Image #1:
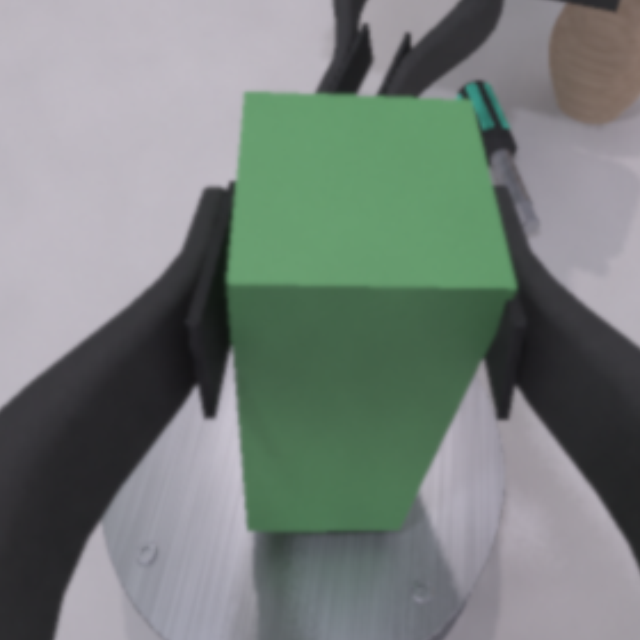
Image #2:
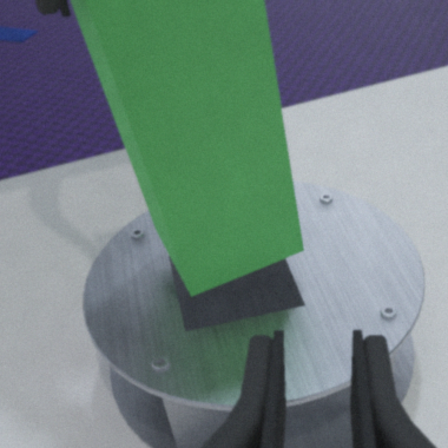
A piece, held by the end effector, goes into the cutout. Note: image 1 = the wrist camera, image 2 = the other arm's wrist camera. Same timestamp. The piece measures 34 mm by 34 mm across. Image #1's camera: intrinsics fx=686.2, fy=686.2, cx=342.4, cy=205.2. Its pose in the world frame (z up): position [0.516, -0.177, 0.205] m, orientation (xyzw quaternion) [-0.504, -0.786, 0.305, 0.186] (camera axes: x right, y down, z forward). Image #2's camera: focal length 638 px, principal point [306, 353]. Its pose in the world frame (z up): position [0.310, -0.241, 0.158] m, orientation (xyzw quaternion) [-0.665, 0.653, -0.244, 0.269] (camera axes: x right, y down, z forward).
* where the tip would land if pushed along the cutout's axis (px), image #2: [231, 266]
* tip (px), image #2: [227, 240]
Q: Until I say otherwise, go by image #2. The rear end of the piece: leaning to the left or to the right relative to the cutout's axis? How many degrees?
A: left, 6°
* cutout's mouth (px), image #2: [234, 279]
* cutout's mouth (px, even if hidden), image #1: [329, 444]
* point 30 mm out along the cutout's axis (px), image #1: [325, 390]
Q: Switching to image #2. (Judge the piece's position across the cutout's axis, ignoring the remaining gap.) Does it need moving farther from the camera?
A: No.
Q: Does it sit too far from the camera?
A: Yes.
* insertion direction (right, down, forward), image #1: [0.02, 0.67, 0.75]
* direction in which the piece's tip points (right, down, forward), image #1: [-0.08, 0.65, 0.75]
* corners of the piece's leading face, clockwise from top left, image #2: [156, 230], [258, 191], [304, 250], [191, 296]
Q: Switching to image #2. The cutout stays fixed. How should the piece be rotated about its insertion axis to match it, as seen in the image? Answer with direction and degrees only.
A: clockwise 9 degrees
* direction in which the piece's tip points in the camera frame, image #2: [0.12, 0.65, 0.75]
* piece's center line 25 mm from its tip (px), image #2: [206, 165]
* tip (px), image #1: [322, 454]
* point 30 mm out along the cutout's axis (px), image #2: [221, 192]
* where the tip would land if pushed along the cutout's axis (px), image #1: [324, 470]
